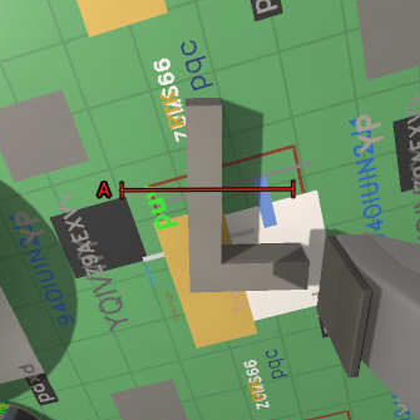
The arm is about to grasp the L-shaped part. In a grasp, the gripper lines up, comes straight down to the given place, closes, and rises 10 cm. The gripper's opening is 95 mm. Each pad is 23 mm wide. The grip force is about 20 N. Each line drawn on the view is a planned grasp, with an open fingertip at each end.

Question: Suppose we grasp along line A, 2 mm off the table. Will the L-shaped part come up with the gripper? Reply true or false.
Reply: true
